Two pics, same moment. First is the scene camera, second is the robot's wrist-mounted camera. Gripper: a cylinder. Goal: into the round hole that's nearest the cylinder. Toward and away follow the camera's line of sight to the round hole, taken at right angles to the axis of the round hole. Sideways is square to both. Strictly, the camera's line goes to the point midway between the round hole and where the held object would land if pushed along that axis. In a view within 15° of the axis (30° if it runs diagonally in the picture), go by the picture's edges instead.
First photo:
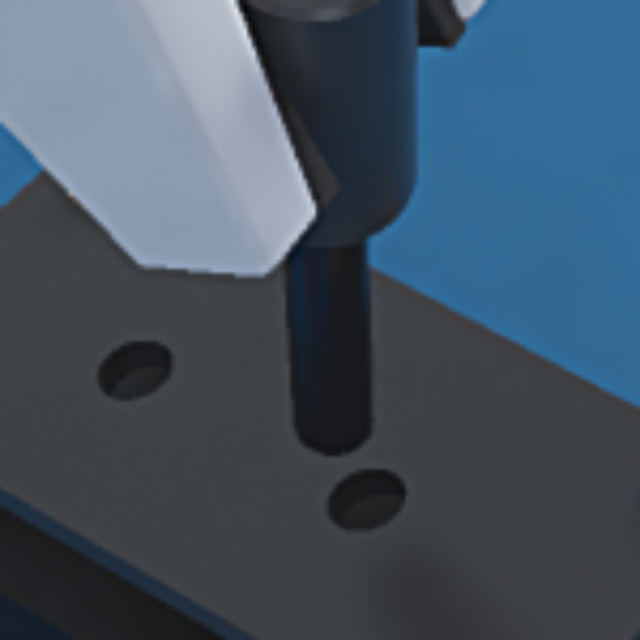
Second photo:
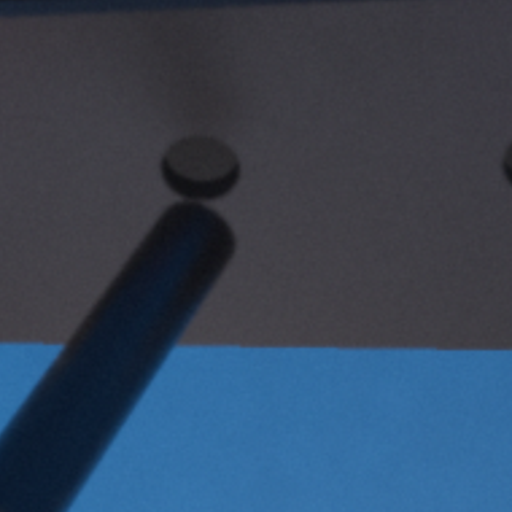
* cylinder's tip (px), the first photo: [333, 420]
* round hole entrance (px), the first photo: [366, 499]
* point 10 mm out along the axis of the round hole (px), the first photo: [328, 410]
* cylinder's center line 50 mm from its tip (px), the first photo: [316, 33]
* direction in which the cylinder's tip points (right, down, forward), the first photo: [-0.13, 0.42, 0.90]
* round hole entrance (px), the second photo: [200, 168]
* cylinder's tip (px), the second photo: [196, 235]
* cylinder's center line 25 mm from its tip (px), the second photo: [41, 460]
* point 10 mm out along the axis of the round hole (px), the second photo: [195, 243]
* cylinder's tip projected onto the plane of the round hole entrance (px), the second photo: [200, 169]
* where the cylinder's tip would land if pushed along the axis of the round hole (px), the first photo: [366, 498]

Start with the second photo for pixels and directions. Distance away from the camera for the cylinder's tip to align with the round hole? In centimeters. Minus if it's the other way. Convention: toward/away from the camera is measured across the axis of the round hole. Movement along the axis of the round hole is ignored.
0.0

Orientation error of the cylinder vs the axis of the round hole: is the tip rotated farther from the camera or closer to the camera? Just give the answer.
closer

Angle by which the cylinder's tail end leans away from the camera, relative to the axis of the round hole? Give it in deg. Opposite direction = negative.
2

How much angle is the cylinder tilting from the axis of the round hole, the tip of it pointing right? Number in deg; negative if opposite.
20

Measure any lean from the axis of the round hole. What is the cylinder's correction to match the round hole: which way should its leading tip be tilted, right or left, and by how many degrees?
Left, 20 degrees

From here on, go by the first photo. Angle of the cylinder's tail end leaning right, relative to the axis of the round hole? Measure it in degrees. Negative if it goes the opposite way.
10
